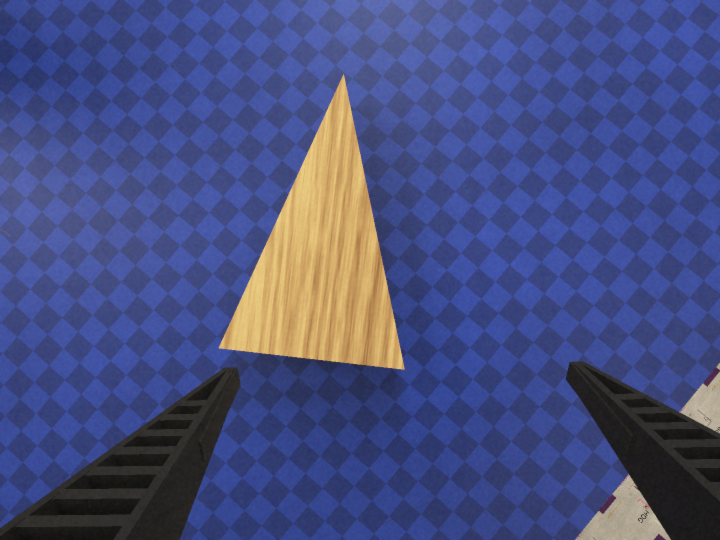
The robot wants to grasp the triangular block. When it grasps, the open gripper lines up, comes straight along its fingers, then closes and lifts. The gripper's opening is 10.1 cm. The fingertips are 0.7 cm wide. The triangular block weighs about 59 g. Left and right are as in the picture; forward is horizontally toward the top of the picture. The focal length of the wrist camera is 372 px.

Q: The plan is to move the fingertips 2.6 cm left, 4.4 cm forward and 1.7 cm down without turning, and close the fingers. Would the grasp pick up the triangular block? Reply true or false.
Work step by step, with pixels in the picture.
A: Open fingertips: (185, 241) and (465, 235)
Their height above the table: 3.5 cm
Way in: clear.
Between the pads: nothing. They close 1.0 cm short of it.
Answer: false
